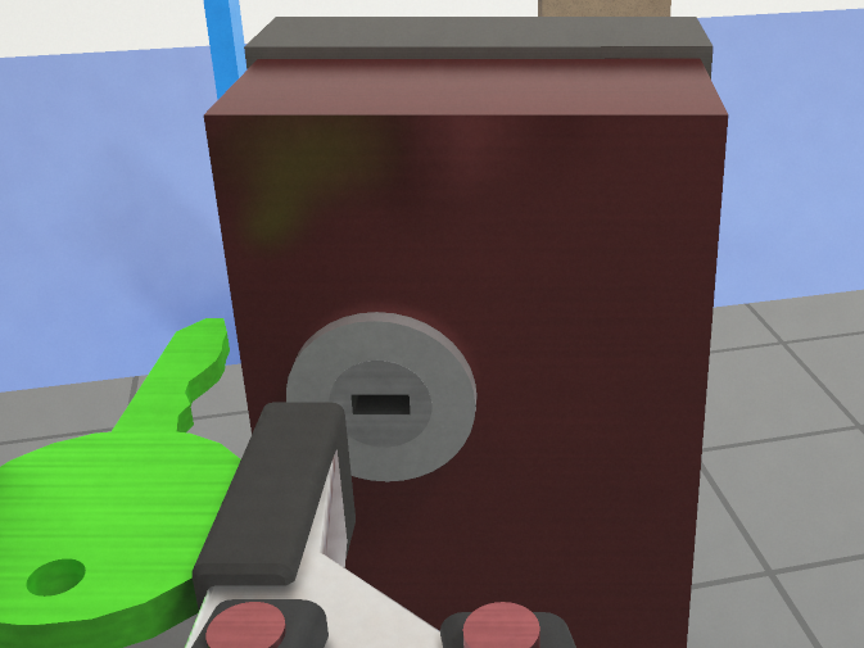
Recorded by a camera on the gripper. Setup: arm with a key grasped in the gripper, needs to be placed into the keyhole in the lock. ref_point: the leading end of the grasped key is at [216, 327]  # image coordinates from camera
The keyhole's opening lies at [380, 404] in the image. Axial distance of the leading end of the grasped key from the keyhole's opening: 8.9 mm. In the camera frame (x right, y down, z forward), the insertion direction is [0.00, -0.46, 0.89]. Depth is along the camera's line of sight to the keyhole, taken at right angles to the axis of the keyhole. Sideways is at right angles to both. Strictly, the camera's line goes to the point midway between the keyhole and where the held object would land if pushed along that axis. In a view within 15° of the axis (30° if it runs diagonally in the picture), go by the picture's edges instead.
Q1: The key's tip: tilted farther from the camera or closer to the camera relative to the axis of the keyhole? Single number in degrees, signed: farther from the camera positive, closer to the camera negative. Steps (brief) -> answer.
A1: If it were straight, the key would be seen about 33° from end-on
It's seen about 33° from end-on
Its back end leans 33 - 33 = 0°
Final answer: 0
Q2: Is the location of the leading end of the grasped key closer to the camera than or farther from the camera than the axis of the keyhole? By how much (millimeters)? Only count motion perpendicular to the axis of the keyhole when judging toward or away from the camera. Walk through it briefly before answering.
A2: Tip at [216, 327], keyhole at [380, 404]
Gap along the axis ≈ 8.9 mm
Pushed straight in, it lands at [237, 291]
Its miss has a component of 55.7 px closer to the camera
Scale that way ≈ 7.25 px/mm
Offset = 55.7 / 7.25 = 7.7 mm
Final answer: closer, 7.7 mm
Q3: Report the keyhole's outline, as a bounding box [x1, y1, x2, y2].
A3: [350, 394, 410, 414]
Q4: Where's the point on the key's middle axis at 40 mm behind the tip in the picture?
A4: [67, 583]
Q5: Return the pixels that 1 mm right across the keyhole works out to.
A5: 8.3
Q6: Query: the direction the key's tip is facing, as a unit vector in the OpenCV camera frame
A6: [0.00, -0.46, 0.89]
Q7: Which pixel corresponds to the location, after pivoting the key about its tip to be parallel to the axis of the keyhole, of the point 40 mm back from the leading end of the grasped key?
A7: [66, 583]
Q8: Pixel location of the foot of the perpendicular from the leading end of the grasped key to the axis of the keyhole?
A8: [369, 446]
